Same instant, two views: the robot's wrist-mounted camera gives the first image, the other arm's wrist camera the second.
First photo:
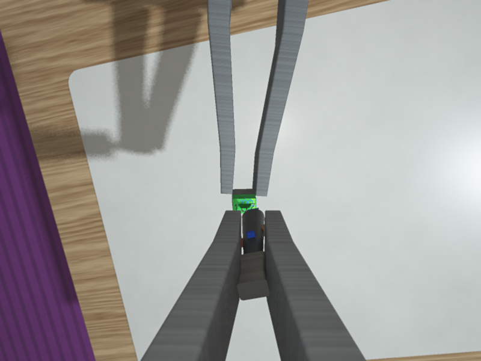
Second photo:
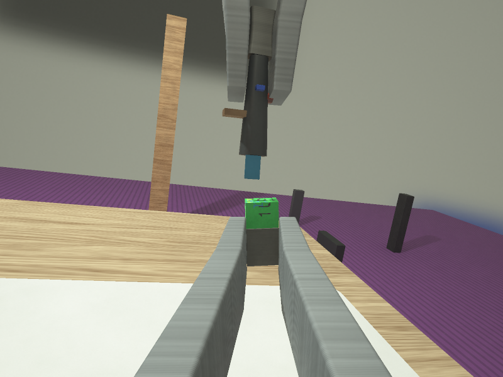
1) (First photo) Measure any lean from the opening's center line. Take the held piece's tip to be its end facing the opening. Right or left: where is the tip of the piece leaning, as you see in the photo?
right
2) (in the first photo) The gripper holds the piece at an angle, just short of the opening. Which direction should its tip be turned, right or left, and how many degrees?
Left, 7 degrees
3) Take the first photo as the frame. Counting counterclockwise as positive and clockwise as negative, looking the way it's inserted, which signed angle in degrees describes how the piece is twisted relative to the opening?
12°
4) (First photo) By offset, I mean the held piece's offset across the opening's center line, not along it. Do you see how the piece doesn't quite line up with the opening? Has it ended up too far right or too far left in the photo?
It's ended up too far right.
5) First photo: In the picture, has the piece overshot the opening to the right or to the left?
It has overshot to the right.
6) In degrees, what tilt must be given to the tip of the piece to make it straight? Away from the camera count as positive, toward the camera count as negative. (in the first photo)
+6°
